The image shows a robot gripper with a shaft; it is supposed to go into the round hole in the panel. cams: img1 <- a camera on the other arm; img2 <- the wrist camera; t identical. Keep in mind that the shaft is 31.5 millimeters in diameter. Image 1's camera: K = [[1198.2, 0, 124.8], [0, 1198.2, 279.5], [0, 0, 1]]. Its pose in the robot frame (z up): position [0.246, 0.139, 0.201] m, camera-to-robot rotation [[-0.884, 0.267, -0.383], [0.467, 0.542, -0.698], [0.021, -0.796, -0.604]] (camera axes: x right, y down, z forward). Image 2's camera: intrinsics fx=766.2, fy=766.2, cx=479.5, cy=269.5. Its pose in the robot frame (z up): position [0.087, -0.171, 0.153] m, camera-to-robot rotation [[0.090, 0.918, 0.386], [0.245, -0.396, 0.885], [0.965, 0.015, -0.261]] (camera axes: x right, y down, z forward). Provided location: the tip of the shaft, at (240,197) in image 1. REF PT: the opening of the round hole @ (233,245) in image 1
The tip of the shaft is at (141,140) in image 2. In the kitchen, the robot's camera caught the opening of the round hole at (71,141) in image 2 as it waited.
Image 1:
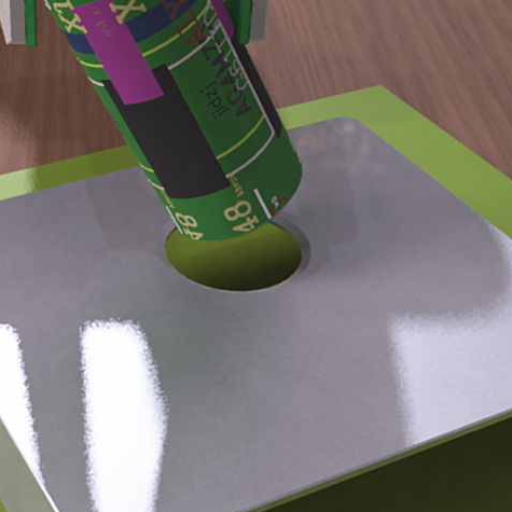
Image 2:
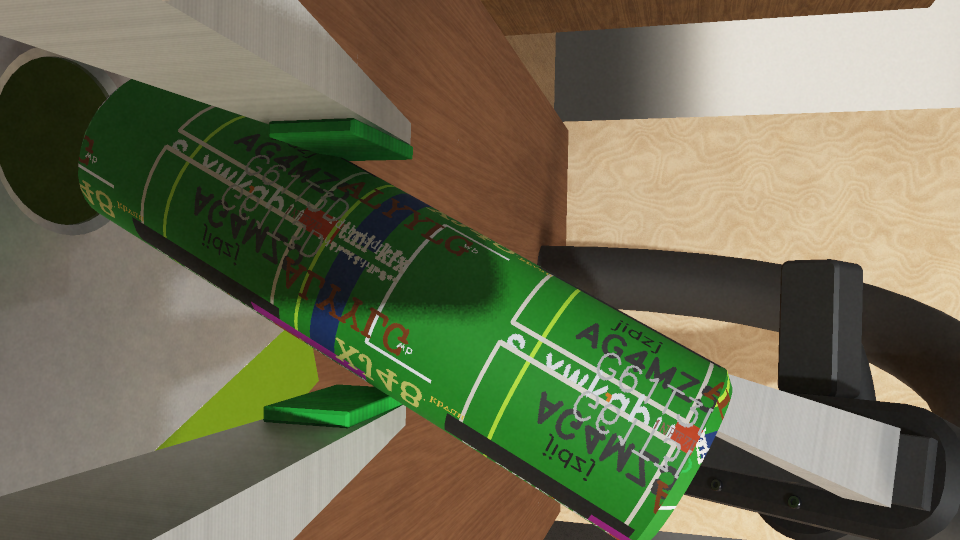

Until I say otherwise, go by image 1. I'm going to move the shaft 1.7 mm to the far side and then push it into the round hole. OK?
No. Tilt the shaft's back end 27.1 degrees right and 6.1 degrees to the far side, pivoting on its tip. Then make that move, and guide it straight in.
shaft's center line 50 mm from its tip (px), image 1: (143,16)
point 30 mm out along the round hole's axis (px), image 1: (243,134)
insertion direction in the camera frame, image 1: [-0.02, 0.80, 0.60]
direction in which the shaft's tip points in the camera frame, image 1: [0.45, 0.69, 0.57]
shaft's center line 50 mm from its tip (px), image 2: (354,265)
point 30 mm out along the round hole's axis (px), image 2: (206,137)
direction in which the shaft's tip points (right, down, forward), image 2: [-0.85, -0.48, 0.23]
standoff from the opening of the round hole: 14.6 mm
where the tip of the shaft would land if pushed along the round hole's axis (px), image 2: (78,142)
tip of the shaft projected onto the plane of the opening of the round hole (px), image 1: (235,250)
